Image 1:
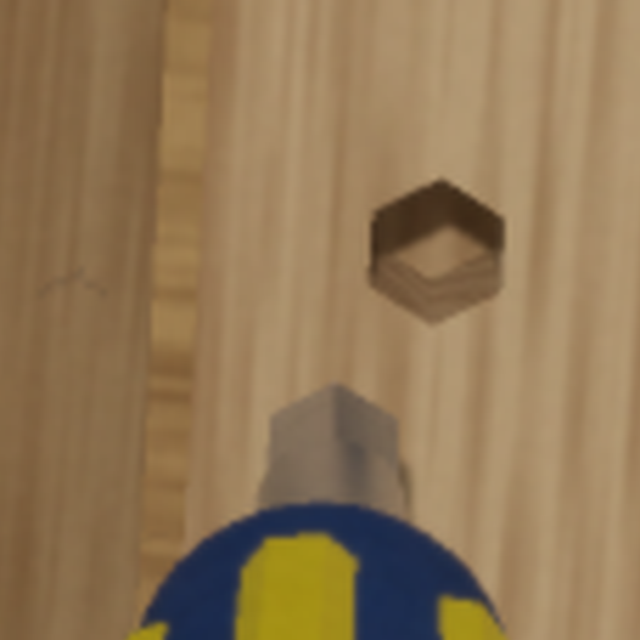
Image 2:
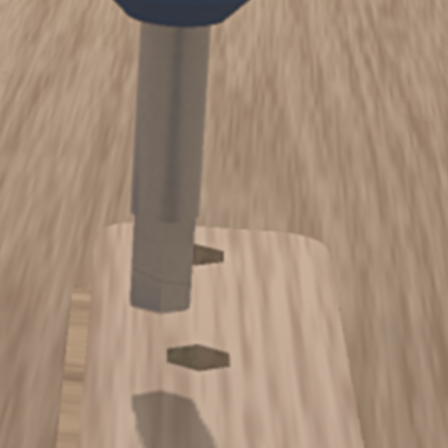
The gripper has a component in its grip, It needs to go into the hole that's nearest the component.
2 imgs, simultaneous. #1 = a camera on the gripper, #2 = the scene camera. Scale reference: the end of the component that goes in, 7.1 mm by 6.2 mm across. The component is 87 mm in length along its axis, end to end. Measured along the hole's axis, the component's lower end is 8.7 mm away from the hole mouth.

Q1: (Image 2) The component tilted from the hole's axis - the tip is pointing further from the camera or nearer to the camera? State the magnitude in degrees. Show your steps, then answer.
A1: Tip at [159, 304]
20 mm back along its center line: [170, 117]
If it were straight, that would be at [171, 118]
The difference has a component of 1.3 px further from the camera
At about 2.89 px/mm, that's 1.3 / 2.89 = 0.4 mm
Its rear end leans asin(0.4 / 20) = 1° that way, so its tip points nearer to the camera
Answer: 1° nearer
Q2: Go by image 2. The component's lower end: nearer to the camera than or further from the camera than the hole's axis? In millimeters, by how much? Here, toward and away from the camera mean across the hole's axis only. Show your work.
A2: Image 2: tip at [159, 304], hole at [198, 357]
Image 1: tip at [333, 448], hole at [436, 252]
Let g be the gap along the axis, d the offset away from image 2's camera, and s the offset to the right in image 2
s ≈ -4.4 mm
In image 2 it looks 5.1 mm out along the axis: 0.93 g + 0.38 d = 5.1
In image 1 it looks 9.3 mm out along the axis: 0.27 g - 0.95 d + 0.13 s = 9.3
Solving: g = 8.7 mm, d = -7.9 mm
Answer: 7.9 mm nearer
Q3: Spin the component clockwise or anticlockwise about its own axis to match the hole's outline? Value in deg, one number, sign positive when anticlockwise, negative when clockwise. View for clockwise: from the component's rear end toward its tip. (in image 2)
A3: -1
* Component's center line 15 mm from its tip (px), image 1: [328, 545]
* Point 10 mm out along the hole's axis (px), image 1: [439, 309]
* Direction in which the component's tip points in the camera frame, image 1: [0.02, -0.29, 0.96]
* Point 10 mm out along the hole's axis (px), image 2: [204, 269]
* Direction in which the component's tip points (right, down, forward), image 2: [-0.03, 0.97, 0.24]
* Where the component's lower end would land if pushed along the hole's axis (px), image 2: [154, 382]
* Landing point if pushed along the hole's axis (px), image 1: [334, 394]
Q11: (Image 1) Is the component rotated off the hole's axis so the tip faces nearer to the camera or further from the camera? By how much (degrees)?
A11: 1° further
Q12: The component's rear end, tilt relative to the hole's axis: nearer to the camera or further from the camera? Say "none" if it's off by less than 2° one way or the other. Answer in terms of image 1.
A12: none
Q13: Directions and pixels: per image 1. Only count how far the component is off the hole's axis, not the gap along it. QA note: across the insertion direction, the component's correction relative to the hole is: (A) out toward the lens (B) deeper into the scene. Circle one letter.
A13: A
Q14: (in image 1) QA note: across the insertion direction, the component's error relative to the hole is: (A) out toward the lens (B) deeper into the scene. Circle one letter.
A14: B
